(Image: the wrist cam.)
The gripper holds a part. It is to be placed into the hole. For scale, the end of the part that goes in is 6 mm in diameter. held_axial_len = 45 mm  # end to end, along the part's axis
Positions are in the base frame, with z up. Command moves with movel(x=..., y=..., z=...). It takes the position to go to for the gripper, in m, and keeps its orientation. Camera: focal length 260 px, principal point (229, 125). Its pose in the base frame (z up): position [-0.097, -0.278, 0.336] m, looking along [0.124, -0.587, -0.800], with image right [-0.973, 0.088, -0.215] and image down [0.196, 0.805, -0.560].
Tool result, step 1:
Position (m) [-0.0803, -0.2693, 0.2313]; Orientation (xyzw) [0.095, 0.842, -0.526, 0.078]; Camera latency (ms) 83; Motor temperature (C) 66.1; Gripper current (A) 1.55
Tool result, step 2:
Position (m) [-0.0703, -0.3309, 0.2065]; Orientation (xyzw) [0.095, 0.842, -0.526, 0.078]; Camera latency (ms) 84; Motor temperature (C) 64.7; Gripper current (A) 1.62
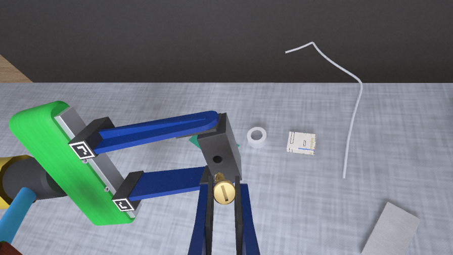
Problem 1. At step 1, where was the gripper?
[-0.0803, -0.2693, 0.2313]
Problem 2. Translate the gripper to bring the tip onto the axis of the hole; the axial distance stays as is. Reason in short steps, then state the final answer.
Now at [-0.0703, -0.3309, 0.2065]
Move by [0.0022, 0.0003, -0.0007]
x: -0.0703 + 0.0022 = -0.0681
y: -0.3309 + 0.0003 = -0.3306
z: 0.2065 - 0.0007 = 0.2058
Final answer: movel(x=-0.0681, y=-0.3306, z=0.2058)
